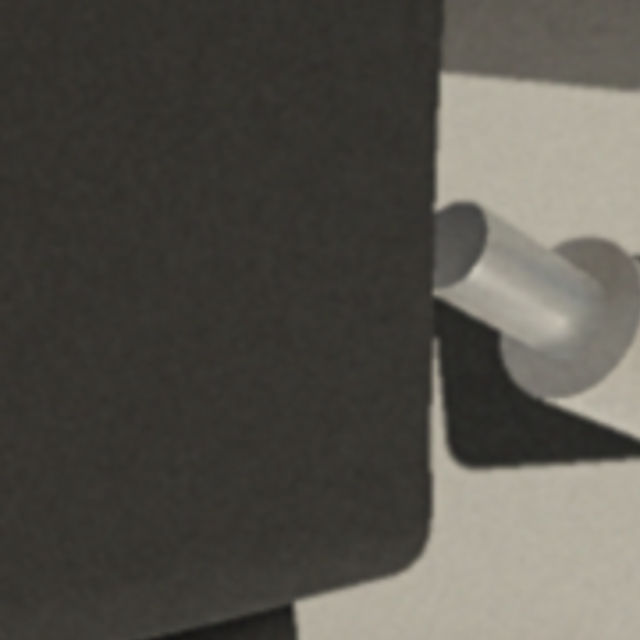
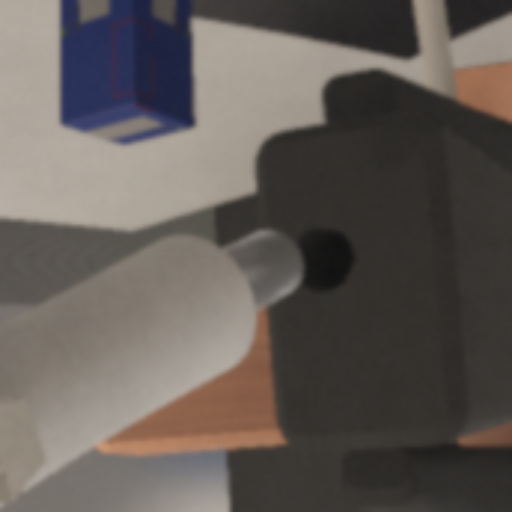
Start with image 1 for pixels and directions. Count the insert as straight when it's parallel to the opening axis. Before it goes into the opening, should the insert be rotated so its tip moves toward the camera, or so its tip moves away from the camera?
It should be rotated so its tip moves toward the camera.
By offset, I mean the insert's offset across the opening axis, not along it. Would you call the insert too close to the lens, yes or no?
Yes
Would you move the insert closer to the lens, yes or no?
No
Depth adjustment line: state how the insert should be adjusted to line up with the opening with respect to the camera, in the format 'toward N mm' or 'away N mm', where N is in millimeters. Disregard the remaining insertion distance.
away 0.8 mm
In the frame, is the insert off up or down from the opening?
down
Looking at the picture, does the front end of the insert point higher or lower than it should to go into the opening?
higher
